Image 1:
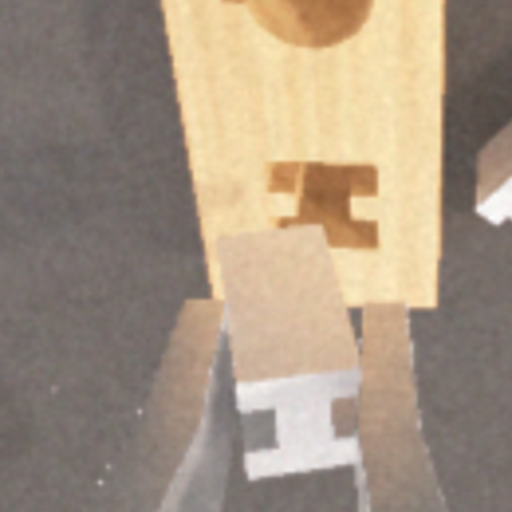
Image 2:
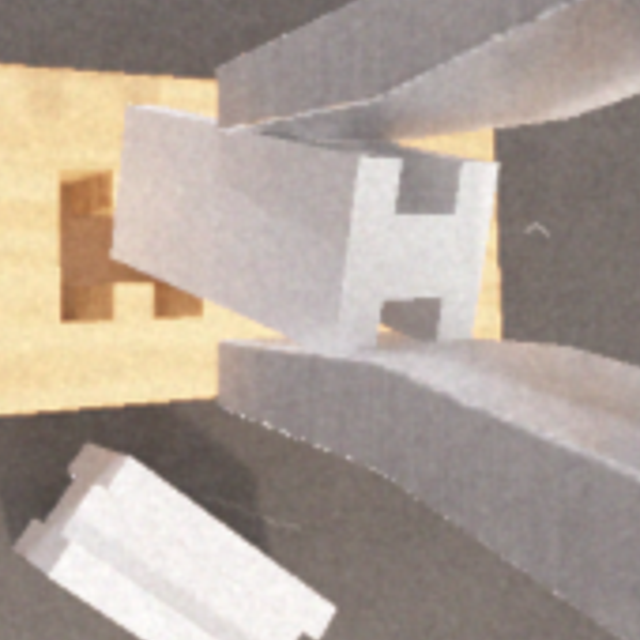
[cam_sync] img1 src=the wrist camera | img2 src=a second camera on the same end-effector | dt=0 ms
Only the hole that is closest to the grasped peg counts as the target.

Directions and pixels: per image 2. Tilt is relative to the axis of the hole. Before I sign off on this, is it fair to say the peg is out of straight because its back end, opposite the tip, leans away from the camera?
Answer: Yes
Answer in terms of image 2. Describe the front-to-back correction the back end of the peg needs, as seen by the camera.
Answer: Leaning toward the camera
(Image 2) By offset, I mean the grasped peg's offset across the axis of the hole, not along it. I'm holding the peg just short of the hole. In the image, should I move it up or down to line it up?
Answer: down
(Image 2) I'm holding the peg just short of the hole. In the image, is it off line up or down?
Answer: up
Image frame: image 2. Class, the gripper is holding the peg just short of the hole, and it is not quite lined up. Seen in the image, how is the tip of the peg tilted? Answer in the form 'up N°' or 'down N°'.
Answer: up 16.5°
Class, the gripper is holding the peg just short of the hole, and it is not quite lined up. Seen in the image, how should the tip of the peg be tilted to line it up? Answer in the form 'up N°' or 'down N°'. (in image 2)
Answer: down 16.5°
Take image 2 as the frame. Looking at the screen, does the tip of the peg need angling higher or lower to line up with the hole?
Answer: Lower
